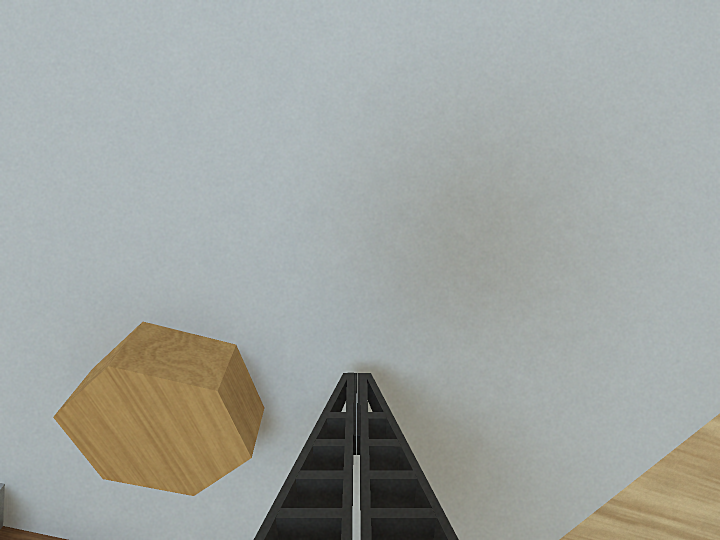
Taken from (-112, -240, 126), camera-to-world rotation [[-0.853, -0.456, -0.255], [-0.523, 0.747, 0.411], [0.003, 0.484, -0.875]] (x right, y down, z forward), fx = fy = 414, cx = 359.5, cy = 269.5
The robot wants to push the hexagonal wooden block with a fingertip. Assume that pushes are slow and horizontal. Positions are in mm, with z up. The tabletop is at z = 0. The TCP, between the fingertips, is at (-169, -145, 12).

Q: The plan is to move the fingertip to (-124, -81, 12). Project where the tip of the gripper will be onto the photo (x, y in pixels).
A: (179, 438)

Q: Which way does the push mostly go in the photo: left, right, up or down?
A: left

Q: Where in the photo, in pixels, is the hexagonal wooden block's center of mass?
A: (169, 412)

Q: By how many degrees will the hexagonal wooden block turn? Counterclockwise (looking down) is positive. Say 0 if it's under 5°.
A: -33
